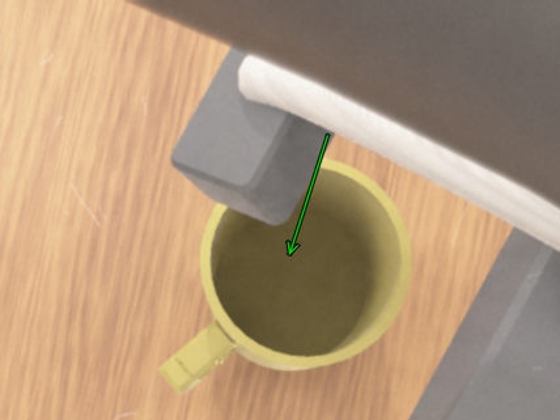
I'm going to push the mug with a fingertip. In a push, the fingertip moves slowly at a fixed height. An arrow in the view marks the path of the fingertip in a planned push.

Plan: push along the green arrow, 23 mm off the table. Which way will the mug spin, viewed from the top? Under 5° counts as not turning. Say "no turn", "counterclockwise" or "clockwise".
no turn
